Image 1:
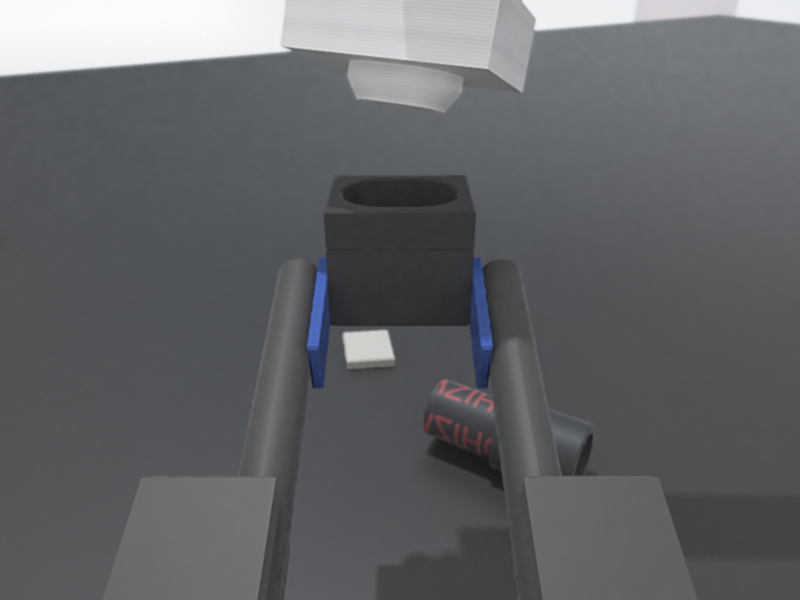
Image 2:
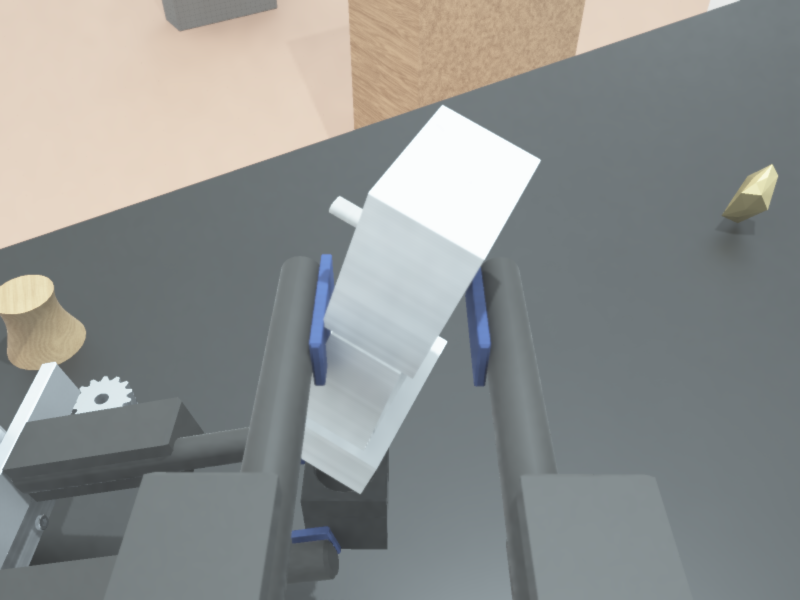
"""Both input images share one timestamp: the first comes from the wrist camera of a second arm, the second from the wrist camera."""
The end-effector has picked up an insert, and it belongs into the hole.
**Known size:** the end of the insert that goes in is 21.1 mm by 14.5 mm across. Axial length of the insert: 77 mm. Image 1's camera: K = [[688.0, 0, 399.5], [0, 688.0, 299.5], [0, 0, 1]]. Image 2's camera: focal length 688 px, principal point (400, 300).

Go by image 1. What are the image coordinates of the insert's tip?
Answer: (400, 106)
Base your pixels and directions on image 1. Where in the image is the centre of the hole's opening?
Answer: (399, 191)
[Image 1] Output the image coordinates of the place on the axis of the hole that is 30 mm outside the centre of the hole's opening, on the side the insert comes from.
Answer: (399, 23)
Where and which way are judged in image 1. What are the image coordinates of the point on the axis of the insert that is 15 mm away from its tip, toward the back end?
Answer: (413, 19)
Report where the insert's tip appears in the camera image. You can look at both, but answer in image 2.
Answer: (345, 412)
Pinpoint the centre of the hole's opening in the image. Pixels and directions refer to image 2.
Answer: (346, 452)
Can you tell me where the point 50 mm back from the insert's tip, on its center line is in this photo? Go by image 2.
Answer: (407, 284)
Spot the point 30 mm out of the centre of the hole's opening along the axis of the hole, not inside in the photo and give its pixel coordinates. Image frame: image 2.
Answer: (340, 373)
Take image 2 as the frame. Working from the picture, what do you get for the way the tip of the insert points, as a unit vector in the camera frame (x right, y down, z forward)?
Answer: [-0.29, 0.59, 0.75]
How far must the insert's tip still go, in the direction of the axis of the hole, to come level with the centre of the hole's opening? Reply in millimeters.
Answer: 16 mm
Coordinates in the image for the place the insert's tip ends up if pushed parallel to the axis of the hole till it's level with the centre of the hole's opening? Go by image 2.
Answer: (348, 452)
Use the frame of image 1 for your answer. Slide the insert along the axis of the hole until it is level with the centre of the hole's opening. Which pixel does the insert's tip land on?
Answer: (400, 190)
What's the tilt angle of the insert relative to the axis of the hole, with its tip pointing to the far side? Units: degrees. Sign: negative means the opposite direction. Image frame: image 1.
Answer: -17
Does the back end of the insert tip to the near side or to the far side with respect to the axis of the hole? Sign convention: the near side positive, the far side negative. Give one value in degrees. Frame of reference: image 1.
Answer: -17
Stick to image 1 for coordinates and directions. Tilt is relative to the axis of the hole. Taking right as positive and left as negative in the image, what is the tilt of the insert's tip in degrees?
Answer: -9°
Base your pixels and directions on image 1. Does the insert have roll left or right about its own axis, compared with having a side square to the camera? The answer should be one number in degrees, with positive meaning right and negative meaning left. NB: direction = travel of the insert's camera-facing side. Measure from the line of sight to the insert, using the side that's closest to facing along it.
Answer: -23
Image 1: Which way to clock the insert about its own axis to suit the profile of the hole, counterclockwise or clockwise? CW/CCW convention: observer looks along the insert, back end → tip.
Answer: counterclockwise
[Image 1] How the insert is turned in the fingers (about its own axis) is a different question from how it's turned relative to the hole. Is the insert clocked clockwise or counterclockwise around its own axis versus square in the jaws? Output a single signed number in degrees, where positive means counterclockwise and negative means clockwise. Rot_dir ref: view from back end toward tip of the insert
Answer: -26
